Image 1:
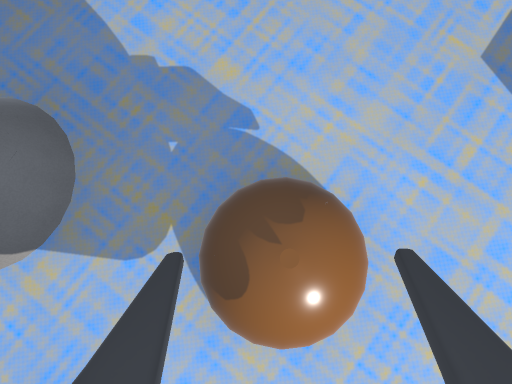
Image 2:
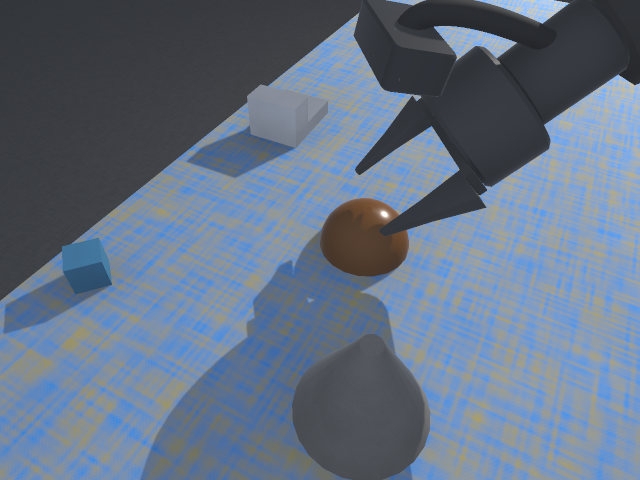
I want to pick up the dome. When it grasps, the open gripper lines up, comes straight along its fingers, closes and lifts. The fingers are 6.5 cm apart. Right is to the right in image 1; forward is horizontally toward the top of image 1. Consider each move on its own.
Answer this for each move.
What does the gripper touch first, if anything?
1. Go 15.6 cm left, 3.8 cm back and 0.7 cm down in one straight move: Nothing
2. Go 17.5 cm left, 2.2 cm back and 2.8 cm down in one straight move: Nothing
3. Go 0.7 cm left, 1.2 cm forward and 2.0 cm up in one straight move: Nothing
